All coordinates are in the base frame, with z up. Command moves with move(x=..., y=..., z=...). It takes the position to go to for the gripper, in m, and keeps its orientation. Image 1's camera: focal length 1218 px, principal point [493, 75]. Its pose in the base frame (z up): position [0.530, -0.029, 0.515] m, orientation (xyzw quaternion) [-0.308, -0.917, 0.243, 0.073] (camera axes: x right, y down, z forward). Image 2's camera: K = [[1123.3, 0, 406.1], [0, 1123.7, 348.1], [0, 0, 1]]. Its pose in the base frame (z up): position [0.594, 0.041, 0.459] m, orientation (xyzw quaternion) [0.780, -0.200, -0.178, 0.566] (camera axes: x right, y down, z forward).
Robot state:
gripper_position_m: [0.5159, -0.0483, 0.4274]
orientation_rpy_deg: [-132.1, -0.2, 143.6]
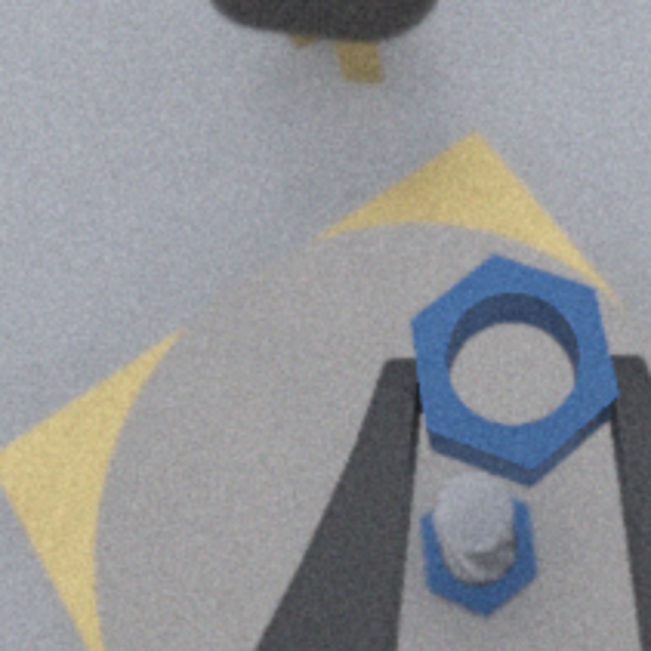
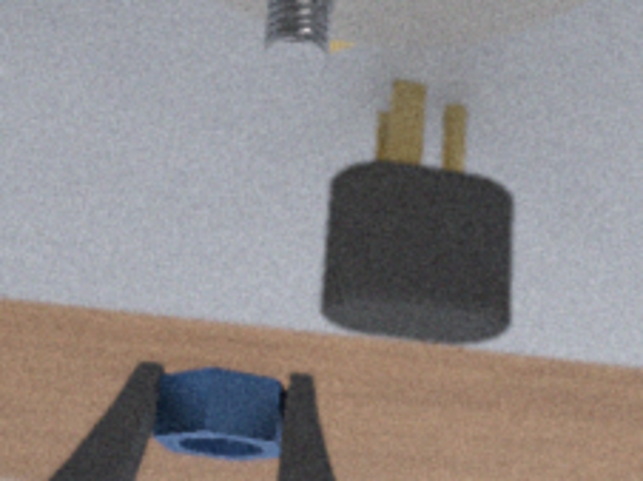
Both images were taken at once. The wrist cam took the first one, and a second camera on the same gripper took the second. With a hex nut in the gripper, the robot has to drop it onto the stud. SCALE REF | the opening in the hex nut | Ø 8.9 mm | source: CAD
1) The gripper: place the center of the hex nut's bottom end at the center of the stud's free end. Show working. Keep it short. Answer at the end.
Now at [0.5159, -0.0483, 0.4274]
Move by [0.0044, -0.0009, -0.0390]
x: 0.5159 + 0.0044 = 0.5203
y: -0.0483 - 0.0009 = -0.0492
z: 0.4274 - 0.0390 = 0.3884
Answer: move(x=0.5203, y=-0.0492, z=0.3884)
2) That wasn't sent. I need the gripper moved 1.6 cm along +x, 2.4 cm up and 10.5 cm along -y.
move(x=0.5319, y=-0.1533, z=0.4514)
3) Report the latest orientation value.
[-132.1, -0.2, 143.6]
